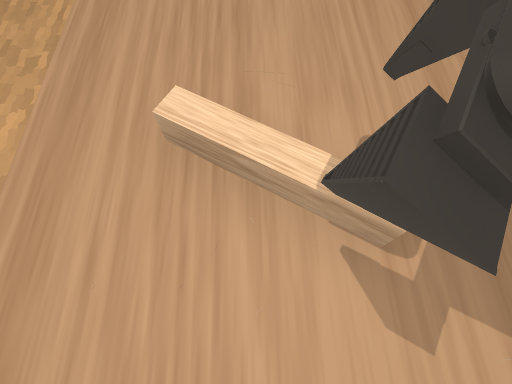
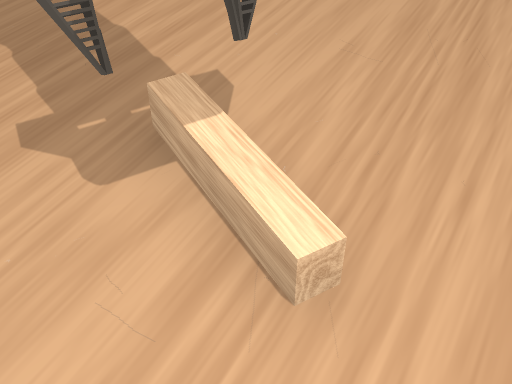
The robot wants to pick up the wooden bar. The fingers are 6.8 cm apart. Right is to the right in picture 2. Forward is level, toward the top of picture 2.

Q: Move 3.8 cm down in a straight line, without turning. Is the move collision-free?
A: Yes.
